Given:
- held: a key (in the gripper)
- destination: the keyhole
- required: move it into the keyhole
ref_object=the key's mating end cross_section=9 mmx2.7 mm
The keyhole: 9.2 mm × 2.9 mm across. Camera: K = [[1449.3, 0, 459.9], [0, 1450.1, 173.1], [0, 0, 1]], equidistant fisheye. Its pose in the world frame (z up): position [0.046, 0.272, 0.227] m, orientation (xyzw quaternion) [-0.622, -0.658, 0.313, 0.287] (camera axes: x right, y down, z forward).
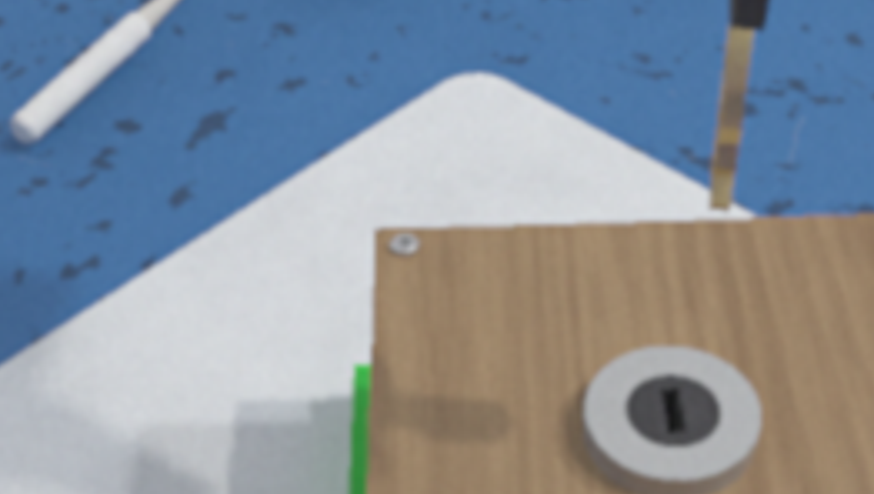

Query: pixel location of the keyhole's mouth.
(673, 410)
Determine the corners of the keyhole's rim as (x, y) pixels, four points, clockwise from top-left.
(660, 388), (678, 387), (686, 432), (667, 433)
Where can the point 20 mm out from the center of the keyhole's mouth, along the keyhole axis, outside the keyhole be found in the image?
(685, 319)
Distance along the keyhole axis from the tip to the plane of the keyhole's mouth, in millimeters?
43.6 mm
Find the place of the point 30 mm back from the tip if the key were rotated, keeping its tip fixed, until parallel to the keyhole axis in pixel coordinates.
(743, 15)
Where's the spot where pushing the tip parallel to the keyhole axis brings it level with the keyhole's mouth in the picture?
(687, 418)
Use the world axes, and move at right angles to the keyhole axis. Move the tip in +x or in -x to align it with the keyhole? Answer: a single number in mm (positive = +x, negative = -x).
-1.7
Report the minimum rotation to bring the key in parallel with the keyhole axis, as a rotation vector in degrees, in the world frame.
[0, 0, 0]
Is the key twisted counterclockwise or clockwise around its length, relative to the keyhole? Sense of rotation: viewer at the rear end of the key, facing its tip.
clockwise
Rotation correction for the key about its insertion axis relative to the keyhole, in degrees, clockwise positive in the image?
-10
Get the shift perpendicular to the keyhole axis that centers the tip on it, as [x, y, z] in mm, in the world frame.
[-1.7, -2.2, 0.0]
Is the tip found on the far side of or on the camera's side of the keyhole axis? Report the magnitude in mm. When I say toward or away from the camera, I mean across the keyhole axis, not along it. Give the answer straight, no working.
camera's side, 1.3 mm
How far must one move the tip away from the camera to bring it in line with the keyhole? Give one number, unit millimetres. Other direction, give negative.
1.3
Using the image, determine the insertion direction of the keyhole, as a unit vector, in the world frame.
[0.00, 0.00, -1.00]
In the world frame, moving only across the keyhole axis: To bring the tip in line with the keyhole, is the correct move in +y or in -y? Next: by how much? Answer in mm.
-y, 2.2 mm
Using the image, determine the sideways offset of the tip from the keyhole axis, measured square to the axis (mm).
2.7 mm
